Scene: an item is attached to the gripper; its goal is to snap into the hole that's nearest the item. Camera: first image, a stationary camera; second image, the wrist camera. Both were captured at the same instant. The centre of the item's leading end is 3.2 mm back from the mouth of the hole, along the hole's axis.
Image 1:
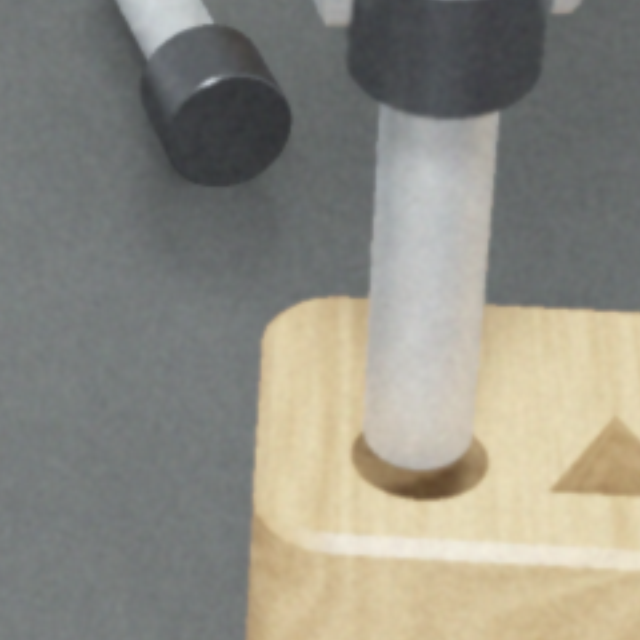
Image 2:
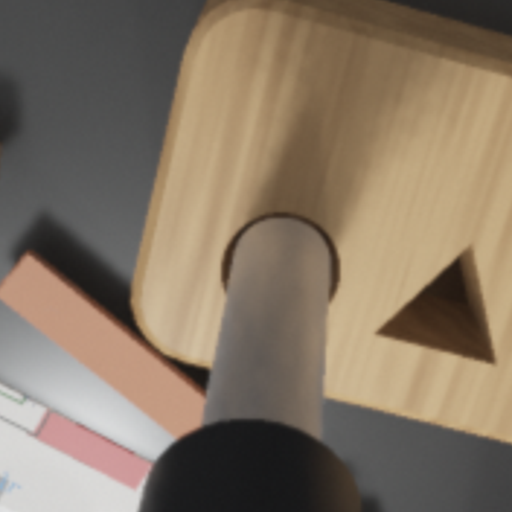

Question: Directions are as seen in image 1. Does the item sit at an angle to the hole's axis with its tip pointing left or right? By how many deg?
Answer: Right, 1 deg
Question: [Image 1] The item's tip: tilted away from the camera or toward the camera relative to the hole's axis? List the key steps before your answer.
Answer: If it were straight, the item would be seen about 53° from end-on
It's seen about 44° from end-on
Its back end leans 53 - 44 = 9° toward the camera, so its tip points away from the camera
=> Away
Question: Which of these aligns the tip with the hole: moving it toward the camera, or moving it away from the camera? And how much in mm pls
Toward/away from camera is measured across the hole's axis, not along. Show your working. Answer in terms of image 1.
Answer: Image 1: tip at [417, 428], hole at [419, 457]
Image 2: tip at [281, 263], hole at [280, 272]
Let g be the gap along the axis, d the offset away from image 1's camera, and s the offset to the right in image 1
s ≈ -0.6 mm
In image 1 it looks 3.9 mm out along the axis: 0.8 g + 0.6 d = 3.9
In image 2 it looks -1.3 mm out along the axis: 0.28 g - 0.9 d + 0.34 s = -1.3
Solving: g = 3.2 mm, d = 2.2 mm
=> Toward, 2.2 mm
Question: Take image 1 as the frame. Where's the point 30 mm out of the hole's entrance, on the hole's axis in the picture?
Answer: [435, 274]
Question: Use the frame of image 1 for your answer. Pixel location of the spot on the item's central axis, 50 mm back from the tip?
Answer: [436, 152]
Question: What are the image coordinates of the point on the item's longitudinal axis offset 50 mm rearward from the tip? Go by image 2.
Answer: [260, 435]
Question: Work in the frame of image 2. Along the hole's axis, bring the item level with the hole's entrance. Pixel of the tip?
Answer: [281, 257]
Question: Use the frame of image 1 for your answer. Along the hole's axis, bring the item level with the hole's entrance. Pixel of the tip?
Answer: [416, 447]
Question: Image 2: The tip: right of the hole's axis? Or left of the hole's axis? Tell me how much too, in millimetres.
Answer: Right, 0.2 mm
